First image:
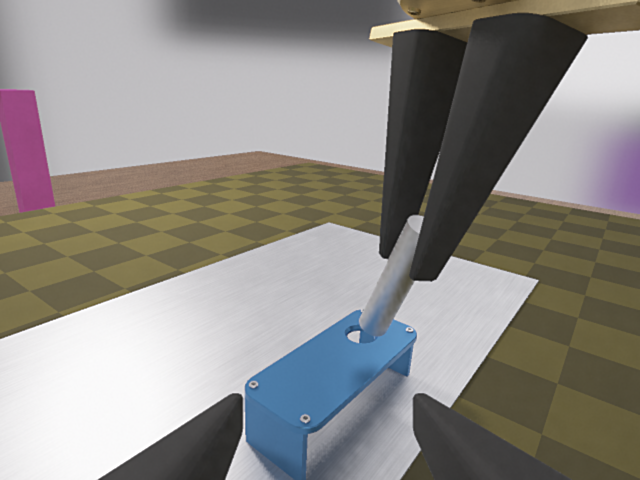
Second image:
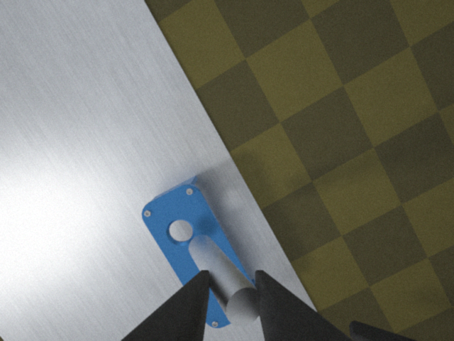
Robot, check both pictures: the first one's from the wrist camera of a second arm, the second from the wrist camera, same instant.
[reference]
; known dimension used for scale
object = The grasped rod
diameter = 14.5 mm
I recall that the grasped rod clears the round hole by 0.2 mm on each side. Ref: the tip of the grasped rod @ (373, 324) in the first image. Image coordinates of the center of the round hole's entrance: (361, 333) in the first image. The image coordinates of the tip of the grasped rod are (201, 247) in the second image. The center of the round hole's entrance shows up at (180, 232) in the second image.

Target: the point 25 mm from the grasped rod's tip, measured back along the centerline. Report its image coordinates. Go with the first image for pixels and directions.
(391, 289)

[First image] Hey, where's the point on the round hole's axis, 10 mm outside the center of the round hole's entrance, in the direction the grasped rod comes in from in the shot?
(362, 317)

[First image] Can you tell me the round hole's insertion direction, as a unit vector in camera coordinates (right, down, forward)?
[-0.04, 0.94, 0.34]

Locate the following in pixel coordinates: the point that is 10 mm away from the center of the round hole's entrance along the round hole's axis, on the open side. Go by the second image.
(177, 239)

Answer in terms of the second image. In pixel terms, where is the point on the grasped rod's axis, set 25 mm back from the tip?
(214, 264)

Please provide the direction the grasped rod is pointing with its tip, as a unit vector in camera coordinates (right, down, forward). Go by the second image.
[-0.34, -0.08, 0.94]

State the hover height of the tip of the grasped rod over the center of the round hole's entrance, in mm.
14.6

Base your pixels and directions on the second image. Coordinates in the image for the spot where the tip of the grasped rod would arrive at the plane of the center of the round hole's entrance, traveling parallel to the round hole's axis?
(203, 236)

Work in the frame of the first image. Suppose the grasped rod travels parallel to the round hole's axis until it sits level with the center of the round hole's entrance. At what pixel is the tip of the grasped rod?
(370, 349)

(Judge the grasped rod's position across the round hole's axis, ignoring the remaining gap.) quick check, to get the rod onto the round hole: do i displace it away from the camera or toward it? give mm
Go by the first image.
away from the camera, 13.7 mm

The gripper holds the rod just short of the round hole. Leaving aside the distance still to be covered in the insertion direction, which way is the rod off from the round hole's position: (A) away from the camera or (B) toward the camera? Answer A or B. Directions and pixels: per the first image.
B

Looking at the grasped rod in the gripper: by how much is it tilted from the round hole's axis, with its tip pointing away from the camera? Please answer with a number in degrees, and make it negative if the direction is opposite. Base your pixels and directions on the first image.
15

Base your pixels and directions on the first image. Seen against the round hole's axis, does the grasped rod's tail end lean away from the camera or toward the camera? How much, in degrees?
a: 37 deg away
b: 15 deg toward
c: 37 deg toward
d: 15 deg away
b

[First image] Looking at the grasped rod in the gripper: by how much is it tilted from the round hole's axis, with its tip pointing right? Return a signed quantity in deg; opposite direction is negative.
-15

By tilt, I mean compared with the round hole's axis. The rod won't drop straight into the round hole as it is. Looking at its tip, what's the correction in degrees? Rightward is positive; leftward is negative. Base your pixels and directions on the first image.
+15°
